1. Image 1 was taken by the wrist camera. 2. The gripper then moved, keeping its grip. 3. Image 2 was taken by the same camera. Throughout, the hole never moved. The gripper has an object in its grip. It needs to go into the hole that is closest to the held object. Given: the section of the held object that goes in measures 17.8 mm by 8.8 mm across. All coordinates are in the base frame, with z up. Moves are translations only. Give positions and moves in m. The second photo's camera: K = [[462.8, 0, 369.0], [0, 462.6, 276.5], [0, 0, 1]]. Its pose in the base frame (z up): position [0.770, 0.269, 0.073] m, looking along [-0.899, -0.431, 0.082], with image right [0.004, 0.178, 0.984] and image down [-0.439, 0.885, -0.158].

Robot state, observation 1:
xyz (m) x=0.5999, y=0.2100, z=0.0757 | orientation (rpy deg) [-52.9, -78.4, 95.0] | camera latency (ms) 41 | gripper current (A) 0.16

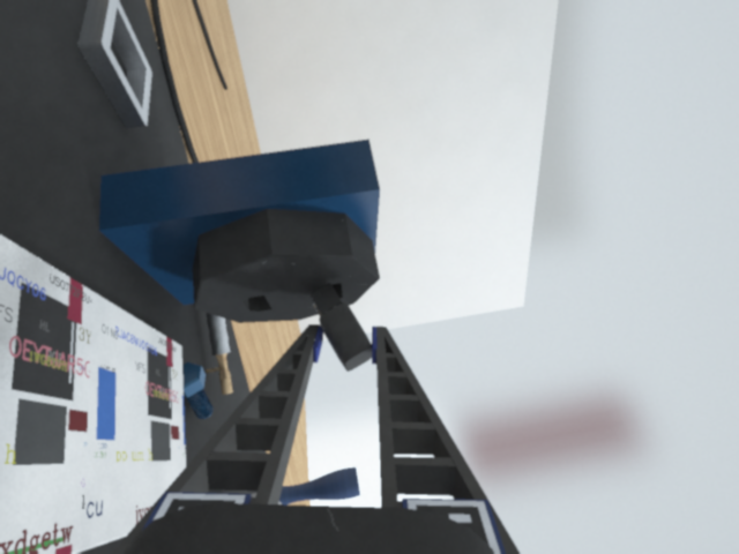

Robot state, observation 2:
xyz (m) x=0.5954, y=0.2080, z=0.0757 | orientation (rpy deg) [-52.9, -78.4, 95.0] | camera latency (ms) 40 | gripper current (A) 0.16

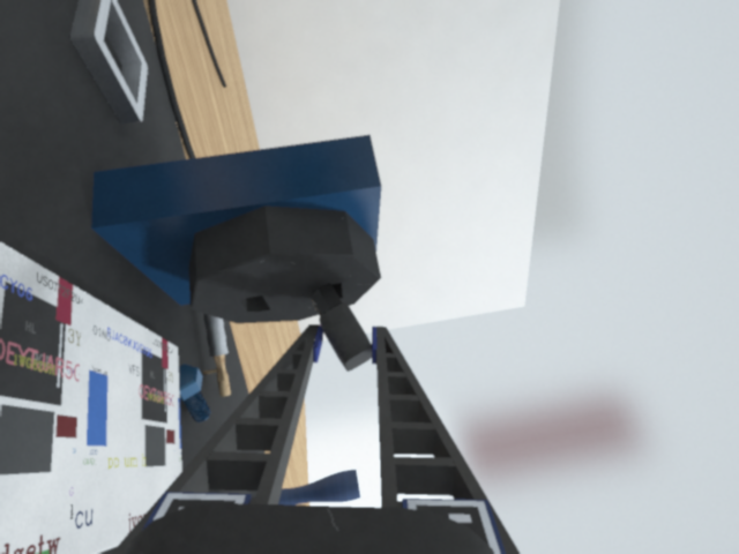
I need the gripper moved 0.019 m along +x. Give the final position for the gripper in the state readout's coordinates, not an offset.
x=0.6144, y=0.2080, z=0.0757
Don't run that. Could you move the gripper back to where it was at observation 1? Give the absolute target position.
x=0.5999, y=0.2100, z=0.0757
